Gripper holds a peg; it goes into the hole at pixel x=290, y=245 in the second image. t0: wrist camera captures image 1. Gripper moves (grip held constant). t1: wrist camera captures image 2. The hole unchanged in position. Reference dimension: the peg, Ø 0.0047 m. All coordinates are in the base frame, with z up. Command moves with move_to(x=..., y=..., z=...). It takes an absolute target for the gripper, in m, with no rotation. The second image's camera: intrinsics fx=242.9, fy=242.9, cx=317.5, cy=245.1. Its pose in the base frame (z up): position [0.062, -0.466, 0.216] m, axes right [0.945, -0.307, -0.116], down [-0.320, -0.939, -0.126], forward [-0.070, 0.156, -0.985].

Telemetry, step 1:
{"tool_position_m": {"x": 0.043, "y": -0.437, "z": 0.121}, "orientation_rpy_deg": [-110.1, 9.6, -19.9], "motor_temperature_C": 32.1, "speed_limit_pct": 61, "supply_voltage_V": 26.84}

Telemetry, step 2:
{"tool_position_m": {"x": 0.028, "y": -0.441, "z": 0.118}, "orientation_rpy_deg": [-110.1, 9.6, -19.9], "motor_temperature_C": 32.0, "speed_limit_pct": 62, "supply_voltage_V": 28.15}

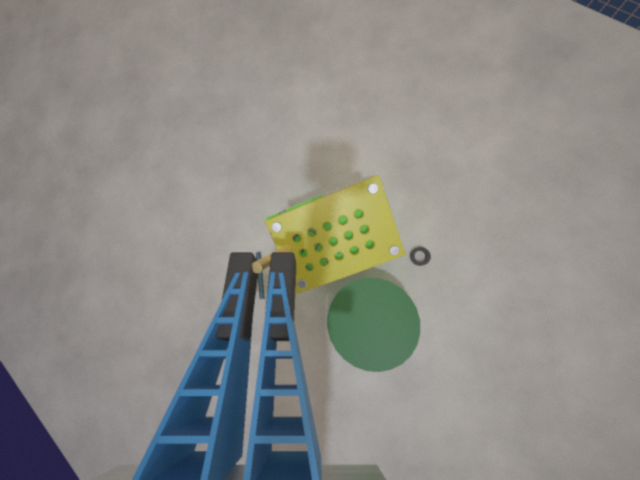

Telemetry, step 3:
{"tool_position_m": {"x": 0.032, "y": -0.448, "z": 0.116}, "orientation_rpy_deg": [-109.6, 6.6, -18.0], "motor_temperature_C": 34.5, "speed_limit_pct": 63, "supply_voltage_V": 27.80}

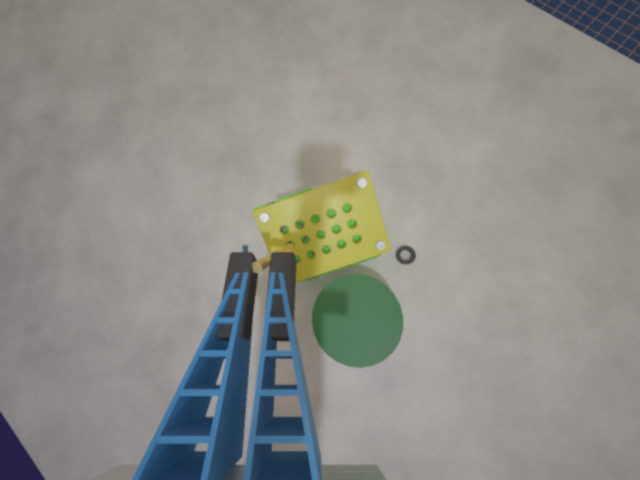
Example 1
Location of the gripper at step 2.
{"x": 0.028, "y": -0.441, "z": 0.118}
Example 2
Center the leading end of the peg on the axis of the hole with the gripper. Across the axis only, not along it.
move_to(x=0.031, y=-0.448, z=0.116)
